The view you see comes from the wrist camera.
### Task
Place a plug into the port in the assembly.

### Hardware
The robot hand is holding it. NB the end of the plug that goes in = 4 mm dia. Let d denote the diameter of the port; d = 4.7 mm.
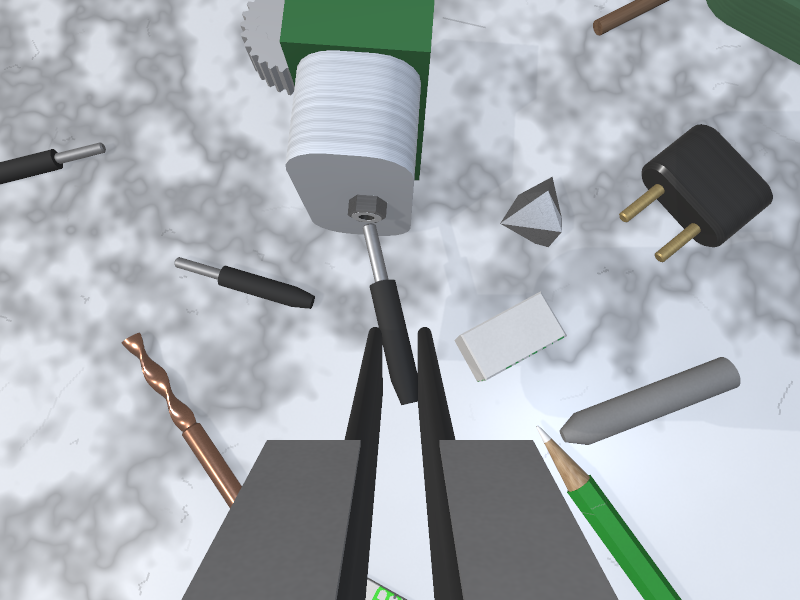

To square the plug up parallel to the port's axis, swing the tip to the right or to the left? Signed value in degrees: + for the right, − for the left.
17
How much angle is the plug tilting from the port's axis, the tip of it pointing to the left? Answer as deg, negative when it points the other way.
17
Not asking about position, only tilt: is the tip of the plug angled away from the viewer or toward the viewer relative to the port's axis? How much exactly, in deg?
3° away
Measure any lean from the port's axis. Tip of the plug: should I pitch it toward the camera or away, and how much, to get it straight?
Toward, 3°
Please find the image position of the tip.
(368,225)
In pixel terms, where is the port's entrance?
(366,217)
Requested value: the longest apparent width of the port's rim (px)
16
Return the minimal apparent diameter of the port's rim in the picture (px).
5
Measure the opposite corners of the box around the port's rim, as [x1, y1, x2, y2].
[358, 214, 374, 220]
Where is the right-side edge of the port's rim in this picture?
(374,218)
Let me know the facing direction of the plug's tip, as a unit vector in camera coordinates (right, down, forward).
[-0.23, -0.95, 0.19]
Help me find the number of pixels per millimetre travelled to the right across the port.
3.5
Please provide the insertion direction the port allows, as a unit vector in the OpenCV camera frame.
[0.08, -0.98, 0.17]
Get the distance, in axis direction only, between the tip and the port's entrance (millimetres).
1.5
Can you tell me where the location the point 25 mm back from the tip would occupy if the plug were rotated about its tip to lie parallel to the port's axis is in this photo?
(361,309)
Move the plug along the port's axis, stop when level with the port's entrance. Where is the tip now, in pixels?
(369,220)
